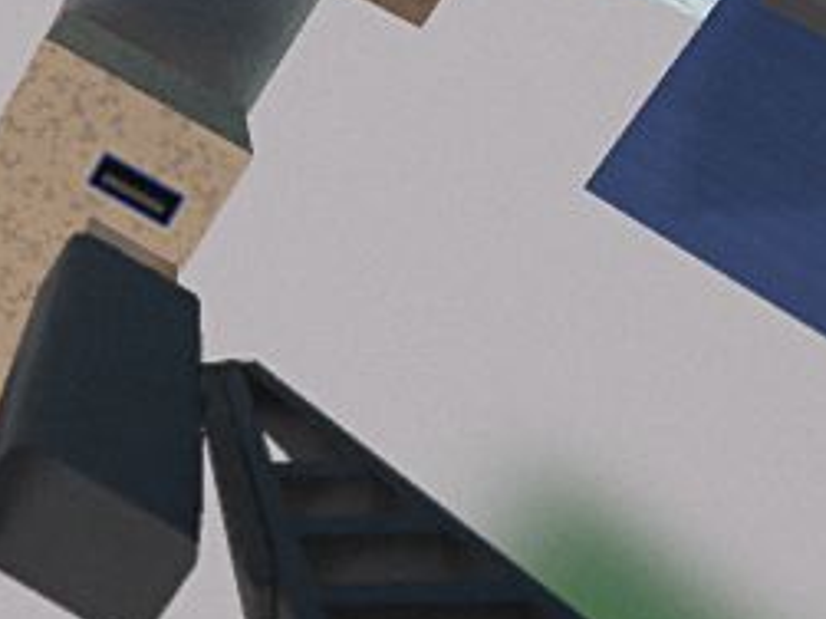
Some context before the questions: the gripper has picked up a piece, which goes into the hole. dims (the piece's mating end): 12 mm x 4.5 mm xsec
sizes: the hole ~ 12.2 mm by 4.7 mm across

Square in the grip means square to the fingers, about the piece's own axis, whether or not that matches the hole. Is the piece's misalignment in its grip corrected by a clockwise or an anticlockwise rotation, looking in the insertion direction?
Anticlockwise
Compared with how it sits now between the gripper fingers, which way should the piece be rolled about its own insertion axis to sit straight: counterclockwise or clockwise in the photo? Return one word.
counterclockwise
